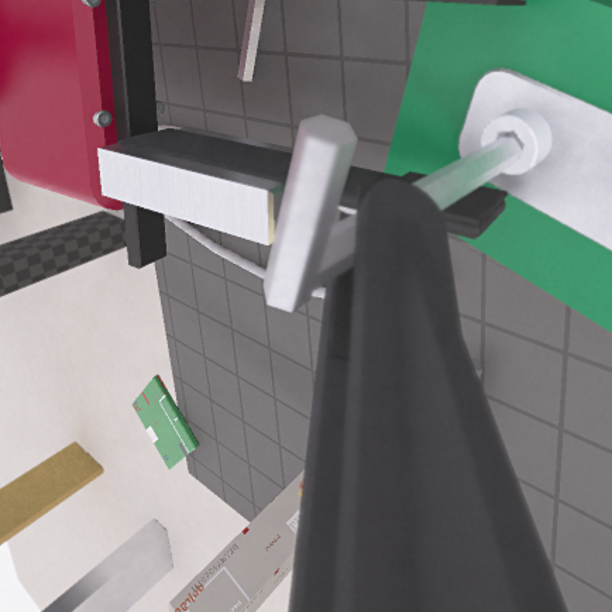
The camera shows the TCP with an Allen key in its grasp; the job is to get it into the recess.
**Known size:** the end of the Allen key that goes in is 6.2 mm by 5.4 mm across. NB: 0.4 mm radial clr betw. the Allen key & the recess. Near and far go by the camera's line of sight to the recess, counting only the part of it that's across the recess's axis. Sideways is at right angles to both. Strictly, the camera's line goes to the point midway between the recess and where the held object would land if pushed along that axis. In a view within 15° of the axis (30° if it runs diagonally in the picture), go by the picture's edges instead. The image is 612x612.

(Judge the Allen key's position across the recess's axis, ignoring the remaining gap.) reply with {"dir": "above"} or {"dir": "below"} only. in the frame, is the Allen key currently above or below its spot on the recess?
{"dir": "below"}

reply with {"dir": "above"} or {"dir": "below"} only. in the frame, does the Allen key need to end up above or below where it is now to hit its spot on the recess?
{"dir": "above"}

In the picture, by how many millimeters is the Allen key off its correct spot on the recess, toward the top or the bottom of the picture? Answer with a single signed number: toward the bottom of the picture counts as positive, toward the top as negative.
+1 mm

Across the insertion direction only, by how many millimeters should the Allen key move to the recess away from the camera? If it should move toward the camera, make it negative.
+2 mm

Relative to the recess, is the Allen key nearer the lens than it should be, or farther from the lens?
Nearer
